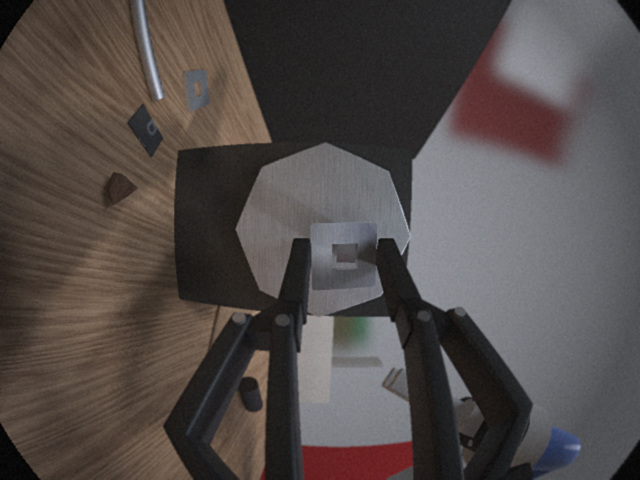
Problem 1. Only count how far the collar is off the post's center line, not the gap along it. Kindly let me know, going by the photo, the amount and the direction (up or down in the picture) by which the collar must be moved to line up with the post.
Up, 2 mm

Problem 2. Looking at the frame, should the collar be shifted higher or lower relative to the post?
Higher

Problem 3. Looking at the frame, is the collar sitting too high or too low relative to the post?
Too low

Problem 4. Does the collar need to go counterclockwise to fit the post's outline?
No

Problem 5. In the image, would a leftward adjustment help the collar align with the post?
No

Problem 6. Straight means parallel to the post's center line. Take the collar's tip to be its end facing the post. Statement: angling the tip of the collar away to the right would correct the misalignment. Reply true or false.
true
